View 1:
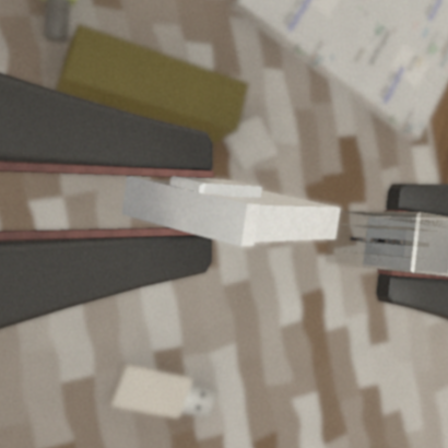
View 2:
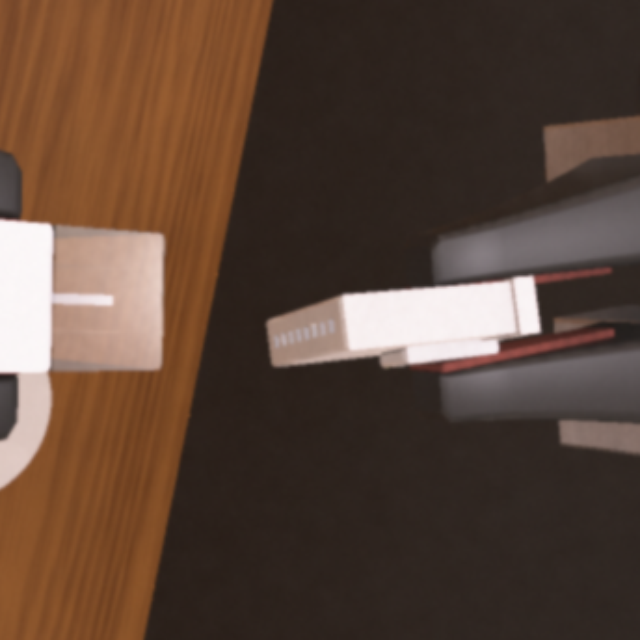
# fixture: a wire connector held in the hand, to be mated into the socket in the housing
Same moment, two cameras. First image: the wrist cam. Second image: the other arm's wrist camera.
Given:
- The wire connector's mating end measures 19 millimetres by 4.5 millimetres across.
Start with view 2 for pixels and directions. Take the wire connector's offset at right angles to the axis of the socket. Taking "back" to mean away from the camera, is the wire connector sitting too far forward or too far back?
too far forward
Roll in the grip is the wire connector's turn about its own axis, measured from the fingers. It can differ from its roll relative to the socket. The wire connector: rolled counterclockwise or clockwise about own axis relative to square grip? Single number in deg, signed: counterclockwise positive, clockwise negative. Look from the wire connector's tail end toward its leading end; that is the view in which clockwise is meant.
-10
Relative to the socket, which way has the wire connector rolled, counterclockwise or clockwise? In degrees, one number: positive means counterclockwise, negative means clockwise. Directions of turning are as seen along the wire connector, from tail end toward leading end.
-8
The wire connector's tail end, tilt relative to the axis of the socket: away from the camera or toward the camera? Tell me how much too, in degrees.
Toward, 17°
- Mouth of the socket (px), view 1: [368, 239]
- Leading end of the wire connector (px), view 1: [287, 211]
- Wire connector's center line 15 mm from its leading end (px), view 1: [202, 209]
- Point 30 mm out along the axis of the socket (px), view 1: [190, 217]
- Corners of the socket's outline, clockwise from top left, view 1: [336, 223], [407, 226], [403, 256], [333, 250]
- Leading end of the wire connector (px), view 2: [302, 334]
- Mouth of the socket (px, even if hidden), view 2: [82, 299]
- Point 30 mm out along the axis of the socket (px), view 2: [371, 309]
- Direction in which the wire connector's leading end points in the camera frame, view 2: [-0.85, 0.10, -0.52]
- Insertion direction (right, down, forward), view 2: [-0.65, 0.00, -0.76]
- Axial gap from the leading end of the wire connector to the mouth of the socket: 18.3 mm
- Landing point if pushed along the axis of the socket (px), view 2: [109, 332]
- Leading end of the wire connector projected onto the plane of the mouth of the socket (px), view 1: [386, 225]
